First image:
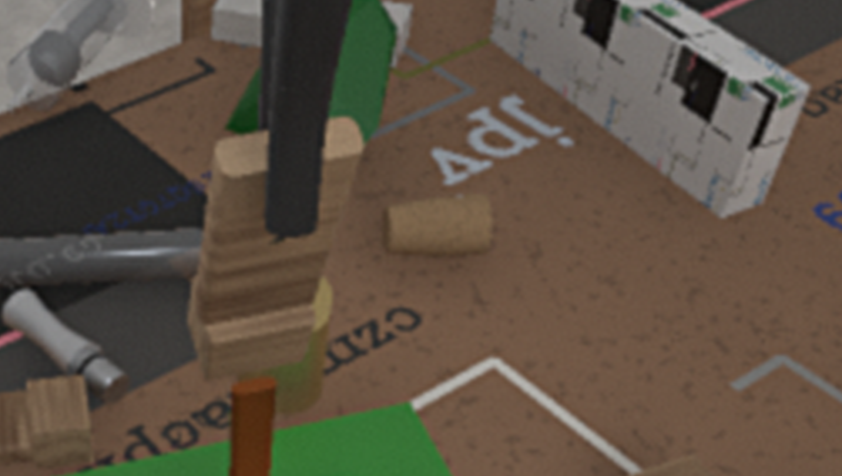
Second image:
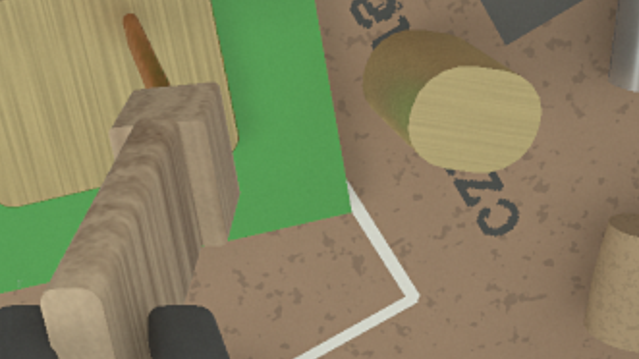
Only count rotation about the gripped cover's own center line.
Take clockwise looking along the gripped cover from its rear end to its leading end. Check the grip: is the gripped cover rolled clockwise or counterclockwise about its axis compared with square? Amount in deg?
Counterclockwise, 14°

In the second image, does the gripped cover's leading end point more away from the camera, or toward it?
Away

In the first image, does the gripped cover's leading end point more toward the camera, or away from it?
Away
